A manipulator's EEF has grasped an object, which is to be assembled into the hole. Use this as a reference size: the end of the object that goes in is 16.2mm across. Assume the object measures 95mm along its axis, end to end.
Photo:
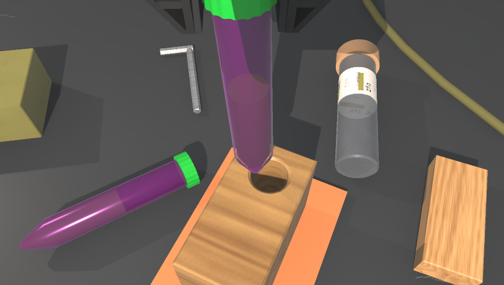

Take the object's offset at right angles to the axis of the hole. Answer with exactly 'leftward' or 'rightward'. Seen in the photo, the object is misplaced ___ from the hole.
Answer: leftward
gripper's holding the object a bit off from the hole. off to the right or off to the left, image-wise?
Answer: to the left
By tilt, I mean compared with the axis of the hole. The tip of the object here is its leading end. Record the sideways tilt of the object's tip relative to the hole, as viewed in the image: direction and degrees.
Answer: Right, 3°
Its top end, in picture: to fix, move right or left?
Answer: right
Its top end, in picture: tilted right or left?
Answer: left
